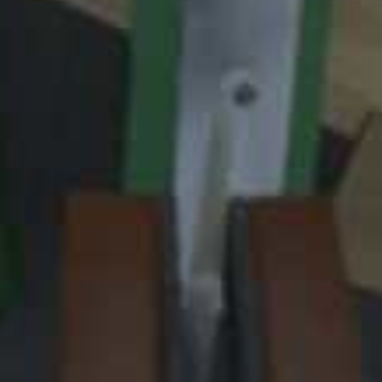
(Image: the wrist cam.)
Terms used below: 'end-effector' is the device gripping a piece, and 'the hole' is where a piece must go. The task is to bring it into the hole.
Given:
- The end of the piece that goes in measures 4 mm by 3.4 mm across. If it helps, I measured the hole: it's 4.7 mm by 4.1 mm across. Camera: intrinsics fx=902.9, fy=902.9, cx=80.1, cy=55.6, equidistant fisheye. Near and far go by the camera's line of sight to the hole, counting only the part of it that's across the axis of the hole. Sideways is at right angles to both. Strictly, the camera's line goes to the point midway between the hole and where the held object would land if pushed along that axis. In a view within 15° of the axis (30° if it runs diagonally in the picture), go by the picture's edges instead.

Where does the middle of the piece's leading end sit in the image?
(224, 112)
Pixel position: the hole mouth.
(244, 95)
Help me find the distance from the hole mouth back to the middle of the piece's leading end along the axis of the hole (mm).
14.0 mm
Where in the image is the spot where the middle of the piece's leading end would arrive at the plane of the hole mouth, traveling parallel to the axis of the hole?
(214, 84)
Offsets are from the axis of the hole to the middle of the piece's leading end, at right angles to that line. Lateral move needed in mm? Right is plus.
4.2 mm
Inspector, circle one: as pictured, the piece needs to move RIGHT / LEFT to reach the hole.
Right
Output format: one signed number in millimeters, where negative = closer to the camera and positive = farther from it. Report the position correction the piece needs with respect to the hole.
4.1
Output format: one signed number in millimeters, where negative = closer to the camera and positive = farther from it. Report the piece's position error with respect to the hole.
-4.1
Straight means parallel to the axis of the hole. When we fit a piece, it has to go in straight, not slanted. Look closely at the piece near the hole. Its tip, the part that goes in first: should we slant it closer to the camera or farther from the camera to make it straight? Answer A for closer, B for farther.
A
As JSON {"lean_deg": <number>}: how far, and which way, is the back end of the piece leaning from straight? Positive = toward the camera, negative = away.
{"lean_deg": 6.5}
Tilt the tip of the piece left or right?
Left
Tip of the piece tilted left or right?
Right
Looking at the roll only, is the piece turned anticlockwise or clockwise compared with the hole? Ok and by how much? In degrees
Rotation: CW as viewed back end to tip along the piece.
Unclear from this view: probably between 25.0° clockwise and 15.0° anticlockwise. I'd look again from closer, or from another side.
